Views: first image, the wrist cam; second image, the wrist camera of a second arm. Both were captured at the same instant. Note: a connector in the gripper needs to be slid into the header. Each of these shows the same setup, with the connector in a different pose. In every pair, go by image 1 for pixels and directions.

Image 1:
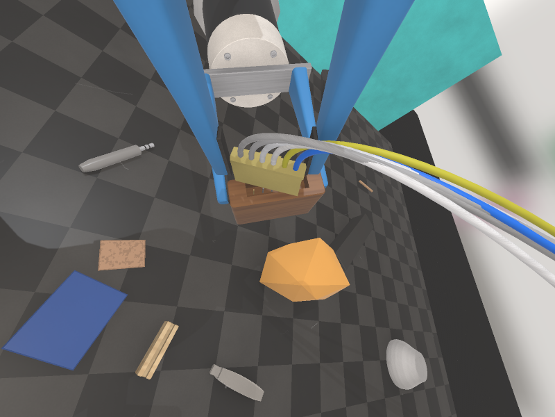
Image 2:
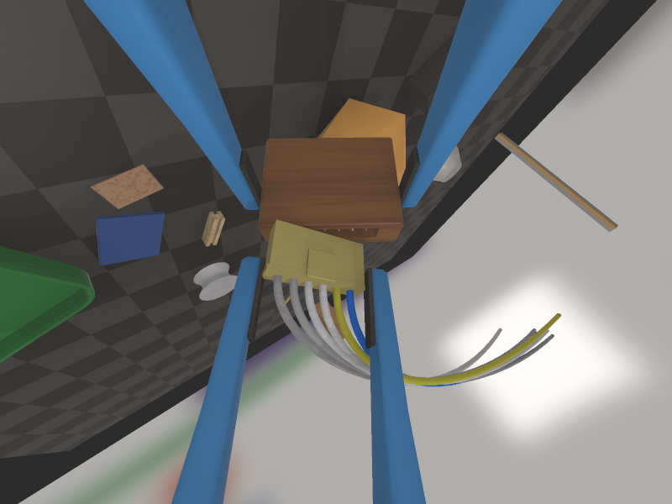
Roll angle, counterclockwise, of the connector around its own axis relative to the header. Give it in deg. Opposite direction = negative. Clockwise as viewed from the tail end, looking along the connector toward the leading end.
-26
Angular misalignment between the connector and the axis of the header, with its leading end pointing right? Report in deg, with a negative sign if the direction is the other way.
5
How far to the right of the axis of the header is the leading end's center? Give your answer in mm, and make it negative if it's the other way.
-6.0
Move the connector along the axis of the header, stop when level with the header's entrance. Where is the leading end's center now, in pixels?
(267, 184)
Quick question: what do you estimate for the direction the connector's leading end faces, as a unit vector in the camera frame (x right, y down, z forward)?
[-0.03, 0.40, 0.92]

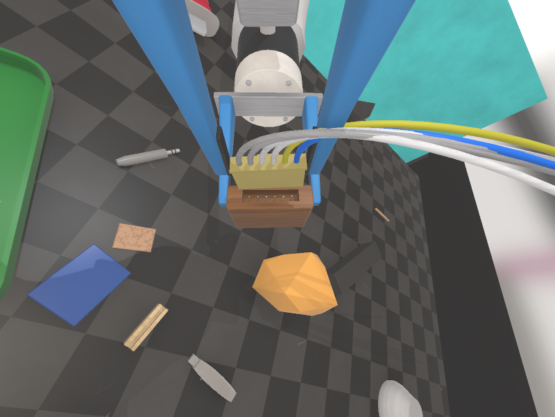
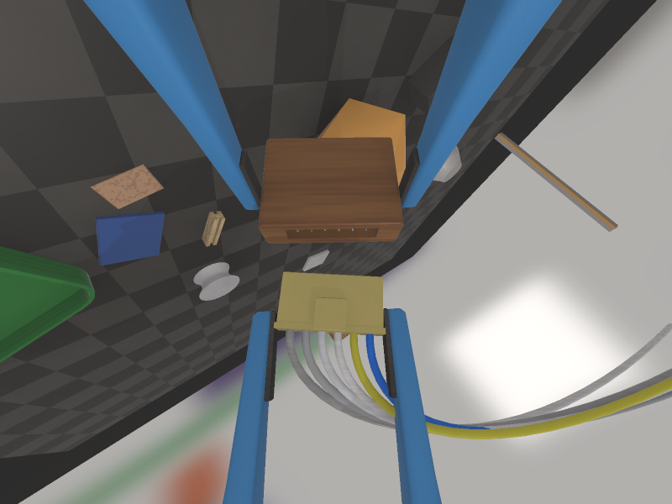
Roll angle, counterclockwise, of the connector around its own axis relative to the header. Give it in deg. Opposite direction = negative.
0
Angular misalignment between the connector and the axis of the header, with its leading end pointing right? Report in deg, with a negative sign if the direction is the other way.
4
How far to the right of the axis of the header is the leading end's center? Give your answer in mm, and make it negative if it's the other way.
0.0
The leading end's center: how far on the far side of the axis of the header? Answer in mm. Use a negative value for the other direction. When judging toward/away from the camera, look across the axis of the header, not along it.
0.3
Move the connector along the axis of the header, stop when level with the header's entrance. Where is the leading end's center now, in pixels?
(270, 195)
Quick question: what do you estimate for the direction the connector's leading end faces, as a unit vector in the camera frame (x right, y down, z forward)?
[0.04, 0.36, 0.93]

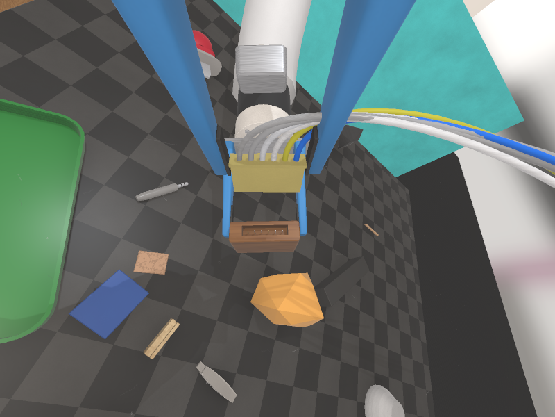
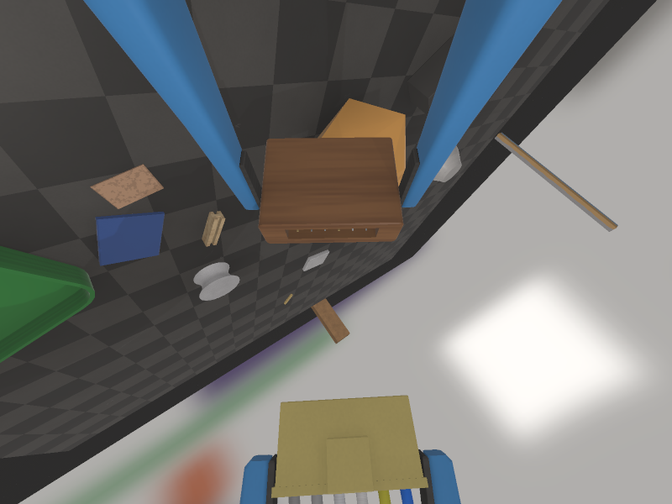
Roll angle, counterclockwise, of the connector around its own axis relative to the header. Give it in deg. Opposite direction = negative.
0
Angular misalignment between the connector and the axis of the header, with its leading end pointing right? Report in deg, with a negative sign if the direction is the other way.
-2
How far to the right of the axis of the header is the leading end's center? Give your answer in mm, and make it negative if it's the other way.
3.1
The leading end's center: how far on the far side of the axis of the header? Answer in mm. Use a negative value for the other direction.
8.0
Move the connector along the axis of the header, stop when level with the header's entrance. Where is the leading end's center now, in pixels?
(268, 221)
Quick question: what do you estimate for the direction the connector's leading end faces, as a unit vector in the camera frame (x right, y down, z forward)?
[-0.05, 0.60, 0.80]

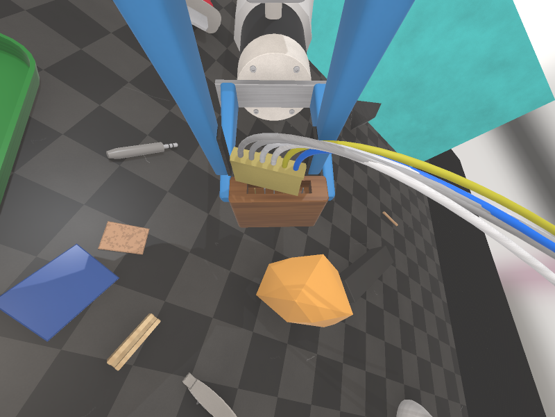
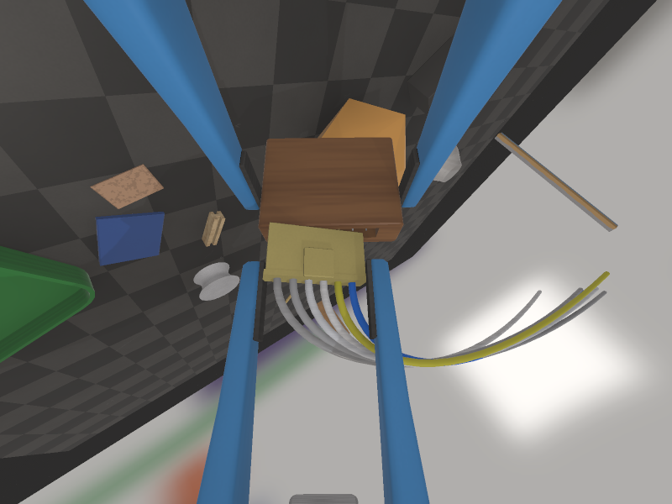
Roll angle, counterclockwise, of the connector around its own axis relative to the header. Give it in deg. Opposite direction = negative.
-16
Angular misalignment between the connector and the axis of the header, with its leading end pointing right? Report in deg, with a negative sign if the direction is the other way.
0
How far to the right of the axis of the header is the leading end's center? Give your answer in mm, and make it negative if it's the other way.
-6.9
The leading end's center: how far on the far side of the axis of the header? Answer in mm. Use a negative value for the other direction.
2.6
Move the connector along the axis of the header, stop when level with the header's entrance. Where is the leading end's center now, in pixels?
(268, 183)
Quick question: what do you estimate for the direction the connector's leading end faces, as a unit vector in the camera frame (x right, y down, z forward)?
[-0.03, 0.40, 0.92]

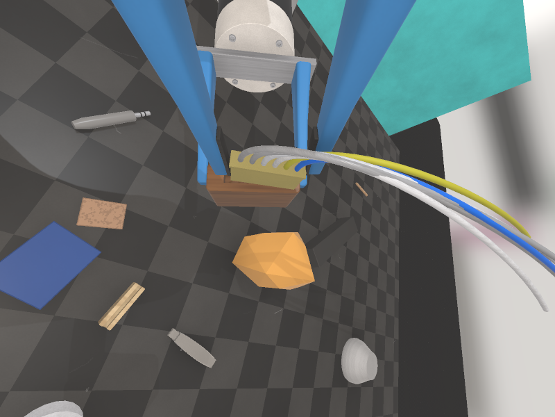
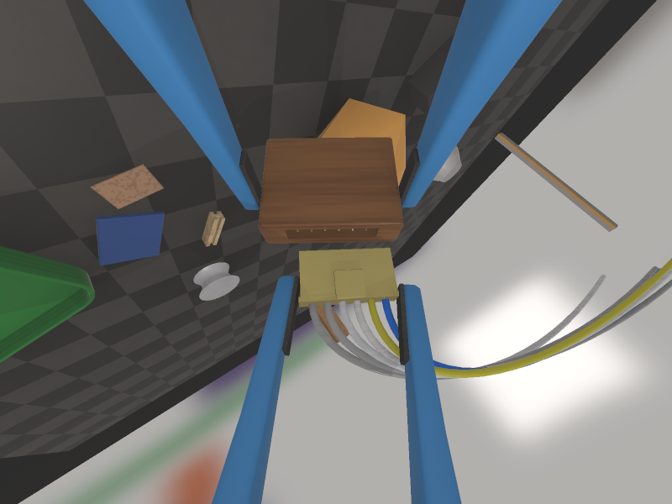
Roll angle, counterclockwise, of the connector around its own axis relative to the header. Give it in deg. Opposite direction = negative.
-6
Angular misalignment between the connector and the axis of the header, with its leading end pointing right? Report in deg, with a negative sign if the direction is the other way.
-4
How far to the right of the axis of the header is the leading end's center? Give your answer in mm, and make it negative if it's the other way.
5.5
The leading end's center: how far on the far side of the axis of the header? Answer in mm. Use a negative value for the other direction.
-2.8
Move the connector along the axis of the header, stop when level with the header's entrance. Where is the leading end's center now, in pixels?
(262, 182)
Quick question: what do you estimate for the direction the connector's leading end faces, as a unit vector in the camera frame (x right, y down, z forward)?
[-0.20, 0.22, 0.96]
